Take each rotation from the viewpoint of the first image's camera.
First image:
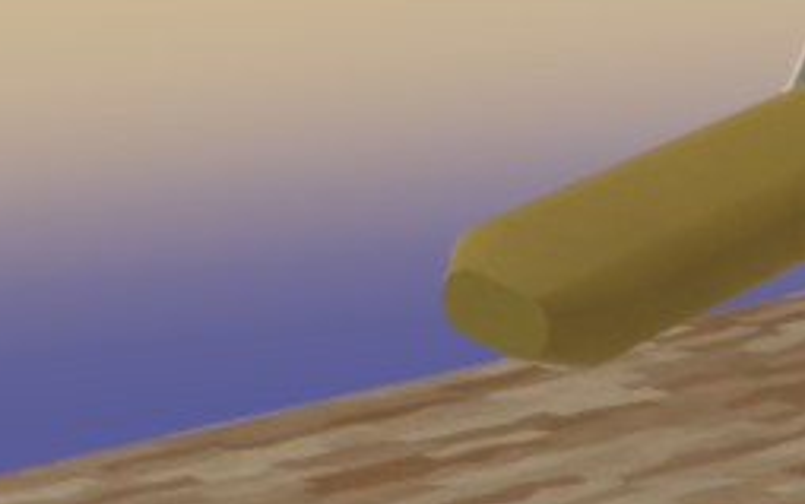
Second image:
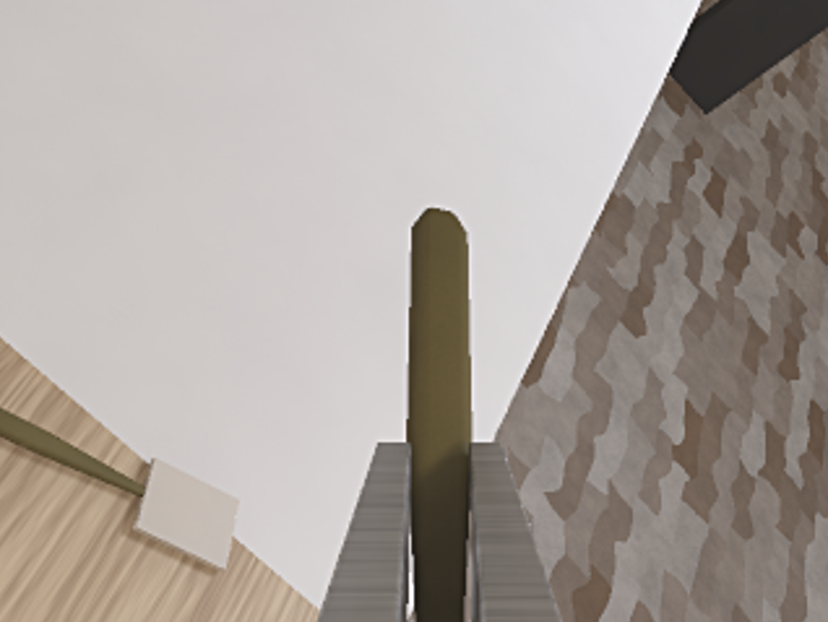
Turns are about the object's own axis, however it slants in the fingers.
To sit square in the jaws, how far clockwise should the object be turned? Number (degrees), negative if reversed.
18

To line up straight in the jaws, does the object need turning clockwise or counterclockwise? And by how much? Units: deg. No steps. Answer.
Clockwise, 18 deg
